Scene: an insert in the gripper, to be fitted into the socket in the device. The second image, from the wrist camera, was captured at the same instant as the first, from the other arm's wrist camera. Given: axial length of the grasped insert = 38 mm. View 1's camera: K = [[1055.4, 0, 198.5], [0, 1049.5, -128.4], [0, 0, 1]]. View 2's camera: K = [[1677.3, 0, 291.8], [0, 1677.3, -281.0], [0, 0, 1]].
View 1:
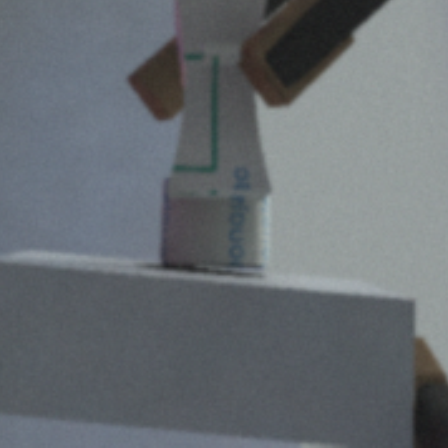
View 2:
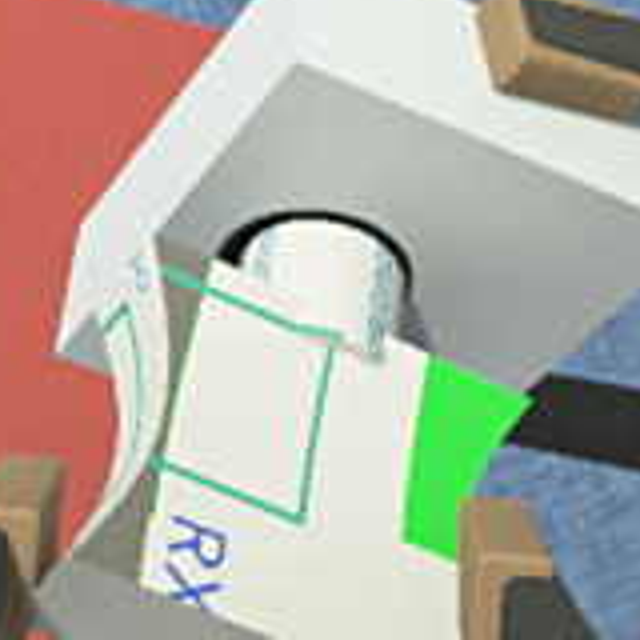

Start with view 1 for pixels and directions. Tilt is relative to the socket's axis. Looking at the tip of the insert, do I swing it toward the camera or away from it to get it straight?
Away
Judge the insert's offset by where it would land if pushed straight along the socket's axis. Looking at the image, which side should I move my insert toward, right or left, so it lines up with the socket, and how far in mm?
Left, 2 mm
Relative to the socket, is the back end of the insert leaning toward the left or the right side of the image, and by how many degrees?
Toward the left side, 4 degrees
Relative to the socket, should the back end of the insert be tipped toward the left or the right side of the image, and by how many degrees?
Toward the right side, 4 degrees
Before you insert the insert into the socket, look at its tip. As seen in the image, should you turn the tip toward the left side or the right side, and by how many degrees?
The left side, 4 degrees
